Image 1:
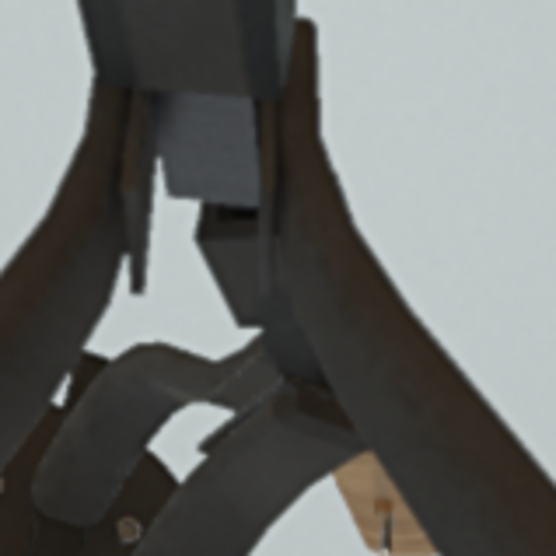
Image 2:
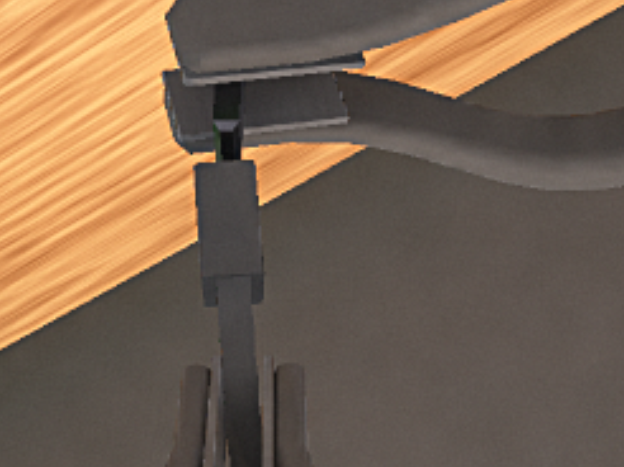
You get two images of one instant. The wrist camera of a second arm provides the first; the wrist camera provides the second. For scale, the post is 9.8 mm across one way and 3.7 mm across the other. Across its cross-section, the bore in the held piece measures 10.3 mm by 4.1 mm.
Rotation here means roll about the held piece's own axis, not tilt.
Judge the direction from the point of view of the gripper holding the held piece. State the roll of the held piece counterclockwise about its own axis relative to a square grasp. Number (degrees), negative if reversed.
-3
